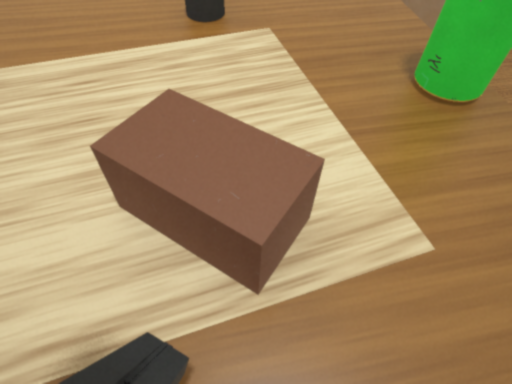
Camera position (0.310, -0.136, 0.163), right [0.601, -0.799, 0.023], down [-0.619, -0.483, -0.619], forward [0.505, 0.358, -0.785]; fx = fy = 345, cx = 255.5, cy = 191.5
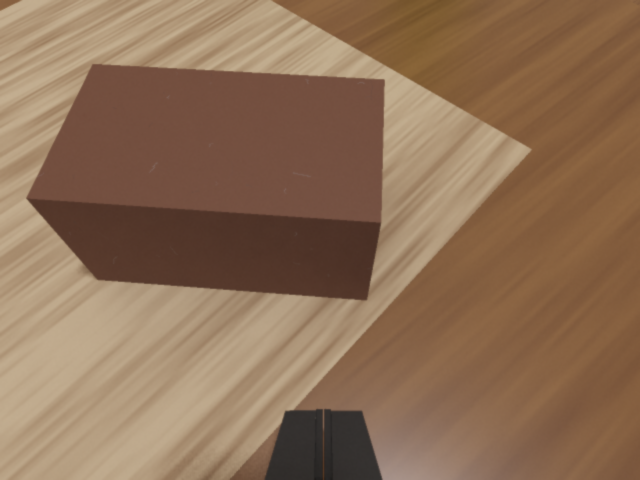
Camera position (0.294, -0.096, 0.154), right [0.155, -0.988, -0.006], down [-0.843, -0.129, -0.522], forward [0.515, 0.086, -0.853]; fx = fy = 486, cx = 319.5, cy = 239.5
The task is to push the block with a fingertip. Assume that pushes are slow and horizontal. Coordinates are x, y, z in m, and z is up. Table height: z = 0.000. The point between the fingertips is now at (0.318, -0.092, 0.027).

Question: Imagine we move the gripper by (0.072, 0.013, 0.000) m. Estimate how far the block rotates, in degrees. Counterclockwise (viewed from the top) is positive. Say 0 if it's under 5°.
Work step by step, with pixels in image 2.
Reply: The push goes from (323, 420) to (316, 185).
In image 2, it goes mostly up.
The center of mass is at (233, 185). Projected to the push's height, it's at (232, 180).
The push's line passes right of the center of mass.
Pushing up, right of the center of mass, turns it counterclockwise.
Answer: 24

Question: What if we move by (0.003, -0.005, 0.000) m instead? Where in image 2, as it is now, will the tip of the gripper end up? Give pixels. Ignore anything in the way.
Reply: (344, 410)

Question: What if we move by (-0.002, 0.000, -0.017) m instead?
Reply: (322, 440)

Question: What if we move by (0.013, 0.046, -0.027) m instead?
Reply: (185, 372)
